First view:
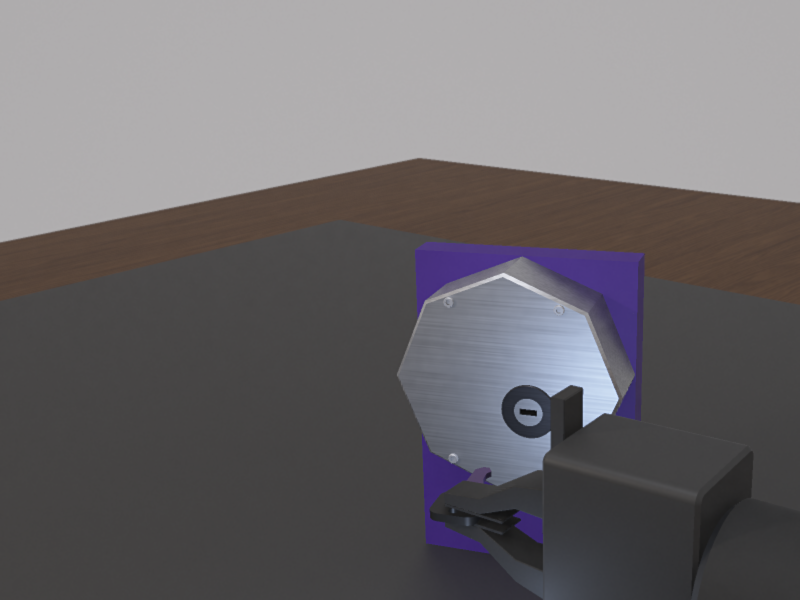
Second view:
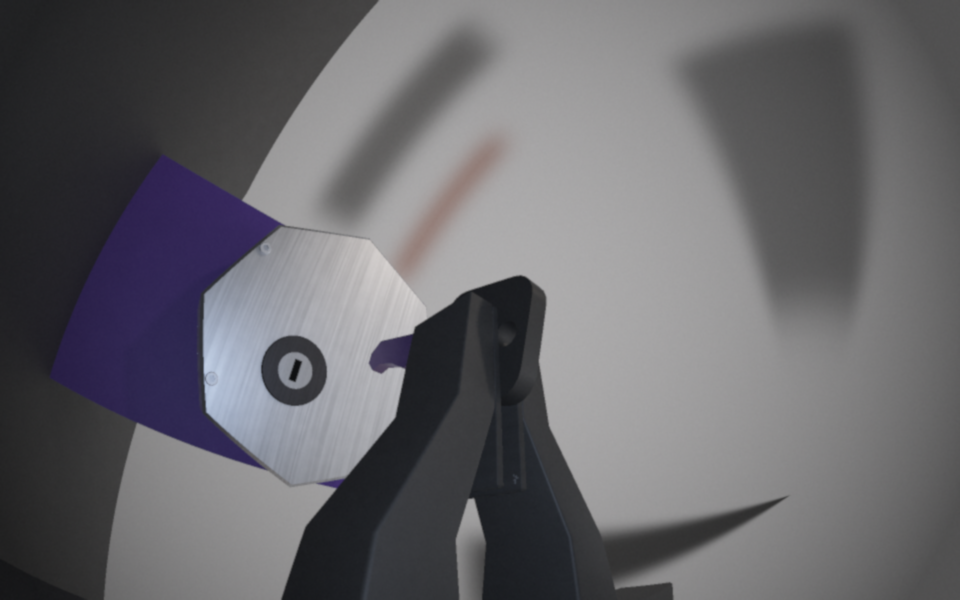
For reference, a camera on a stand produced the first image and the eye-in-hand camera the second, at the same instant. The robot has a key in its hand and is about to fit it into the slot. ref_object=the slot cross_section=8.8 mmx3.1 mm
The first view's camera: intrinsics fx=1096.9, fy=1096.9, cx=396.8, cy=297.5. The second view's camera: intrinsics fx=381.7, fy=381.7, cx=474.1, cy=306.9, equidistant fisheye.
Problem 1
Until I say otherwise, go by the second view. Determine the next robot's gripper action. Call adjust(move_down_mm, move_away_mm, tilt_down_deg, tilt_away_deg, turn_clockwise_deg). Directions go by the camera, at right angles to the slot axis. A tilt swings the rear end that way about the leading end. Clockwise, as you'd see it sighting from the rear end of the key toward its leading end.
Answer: adjust(0.0, 0.2, 0, 0, 0)
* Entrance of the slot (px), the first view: (528, 412)
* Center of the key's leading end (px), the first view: (486, 470)
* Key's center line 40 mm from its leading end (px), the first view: (456, 511)
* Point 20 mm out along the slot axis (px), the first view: (516, 428)
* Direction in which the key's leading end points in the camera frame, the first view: [0.38, -0.28, 0.88]
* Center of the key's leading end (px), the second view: (374, 360)
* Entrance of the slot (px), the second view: (295, 370)
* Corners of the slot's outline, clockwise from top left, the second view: (295, 358), (302, 361), (295, 382), (288, 379)
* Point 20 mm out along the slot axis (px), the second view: (311, 368)
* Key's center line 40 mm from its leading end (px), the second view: (499, 340)
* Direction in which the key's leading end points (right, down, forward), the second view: [-0.68, 0.18, 0.71]
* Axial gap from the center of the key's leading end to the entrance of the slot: 67.0 mm
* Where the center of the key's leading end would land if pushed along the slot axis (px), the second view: (295, 370)
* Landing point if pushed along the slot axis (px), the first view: (528, 412)
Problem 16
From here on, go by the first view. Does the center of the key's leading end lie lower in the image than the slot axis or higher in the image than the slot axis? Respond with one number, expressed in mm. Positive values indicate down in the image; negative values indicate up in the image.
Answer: 0.1
